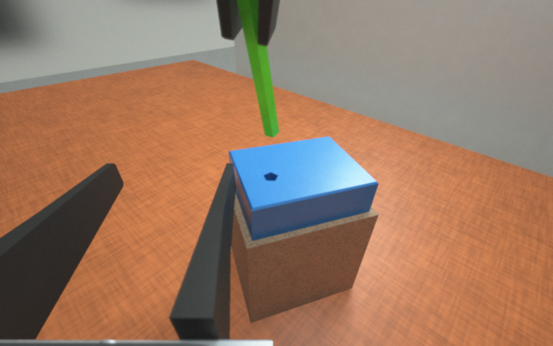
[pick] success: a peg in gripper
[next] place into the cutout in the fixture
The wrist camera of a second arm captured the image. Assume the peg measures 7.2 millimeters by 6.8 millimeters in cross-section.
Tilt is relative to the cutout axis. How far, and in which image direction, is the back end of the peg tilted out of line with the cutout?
8.5° to the left
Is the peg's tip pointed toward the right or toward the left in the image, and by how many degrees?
Toward the right, 8.5°
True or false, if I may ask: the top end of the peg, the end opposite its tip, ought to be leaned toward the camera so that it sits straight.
False
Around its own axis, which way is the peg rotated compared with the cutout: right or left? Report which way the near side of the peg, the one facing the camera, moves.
Left
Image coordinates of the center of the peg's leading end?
(271, 132)
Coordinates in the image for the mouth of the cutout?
(270, 176)
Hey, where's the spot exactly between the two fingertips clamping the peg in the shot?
(249, 36)
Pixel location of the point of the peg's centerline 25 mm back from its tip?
(263, 87)
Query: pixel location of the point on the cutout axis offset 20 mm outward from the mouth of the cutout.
(271, 144)
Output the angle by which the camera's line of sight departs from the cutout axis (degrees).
53.2
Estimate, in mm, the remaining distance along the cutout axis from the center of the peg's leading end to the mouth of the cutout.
26.8 mm
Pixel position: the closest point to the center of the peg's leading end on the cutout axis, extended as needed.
(271, 132)
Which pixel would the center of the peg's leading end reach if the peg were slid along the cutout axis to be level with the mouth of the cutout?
(270, 176)
